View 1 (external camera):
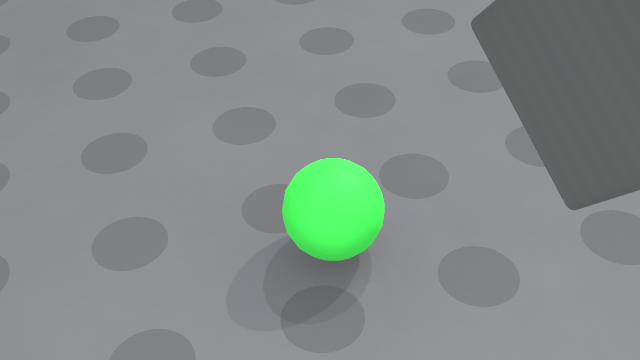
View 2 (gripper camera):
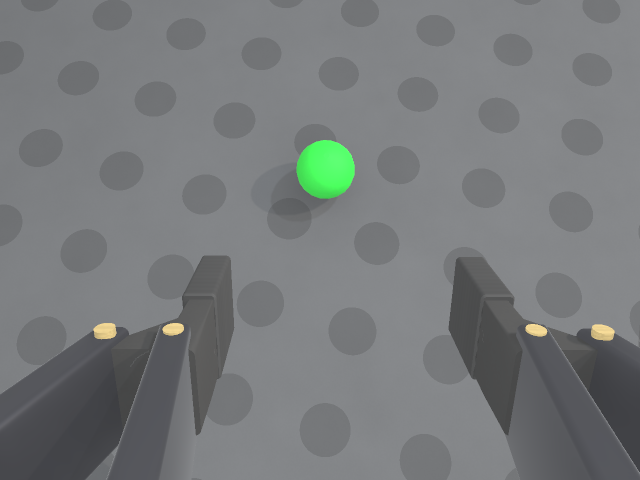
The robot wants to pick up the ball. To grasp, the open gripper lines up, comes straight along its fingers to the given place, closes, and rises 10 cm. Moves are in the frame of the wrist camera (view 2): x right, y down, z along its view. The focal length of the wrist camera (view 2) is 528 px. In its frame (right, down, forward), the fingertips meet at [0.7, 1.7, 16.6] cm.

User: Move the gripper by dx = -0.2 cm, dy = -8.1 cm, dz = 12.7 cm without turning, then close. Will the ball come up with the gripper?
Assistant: No

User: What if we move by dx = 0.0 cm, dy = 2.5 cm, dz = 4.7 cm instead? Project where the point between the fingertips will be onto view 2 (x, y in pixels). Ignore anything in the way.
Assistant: [337, 343]

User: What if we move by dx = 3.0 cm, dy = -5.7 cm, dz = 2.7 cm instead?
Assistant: [421, 129]

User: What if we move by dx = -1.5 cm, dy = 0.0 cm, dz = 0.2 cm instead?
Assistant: [294, 292]
